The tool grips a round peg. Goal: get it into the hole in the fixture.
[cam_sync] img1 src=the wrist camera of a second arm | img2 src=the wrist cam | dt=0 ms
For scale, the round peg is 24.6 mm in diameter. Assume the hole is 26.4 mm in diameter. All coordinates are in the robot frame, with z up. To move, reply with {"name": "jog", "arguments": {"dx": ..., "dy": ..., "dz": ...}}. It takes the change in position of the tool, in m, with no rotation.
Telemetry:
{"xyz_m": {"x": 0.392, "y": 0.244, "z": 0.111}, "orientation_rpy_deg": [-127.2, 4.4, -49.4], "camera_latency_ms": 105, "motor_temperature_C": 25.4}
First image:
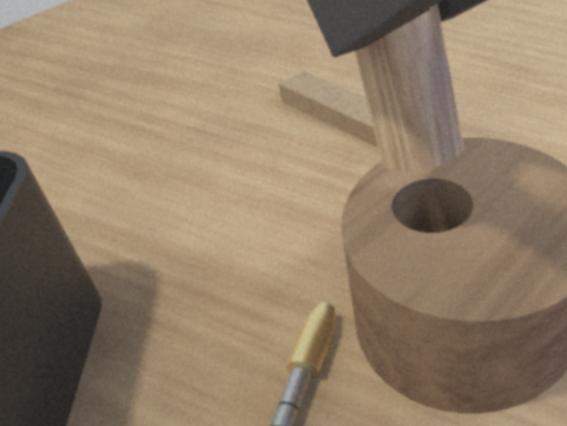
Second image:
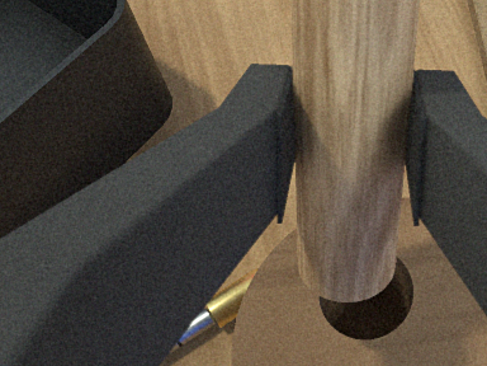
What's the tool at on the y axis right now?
0.244 m
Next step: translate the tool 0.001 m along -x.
{"name": "jog", "arguments": {"dx": -0.001, "dy": 0.000, "dz": 0.000}}
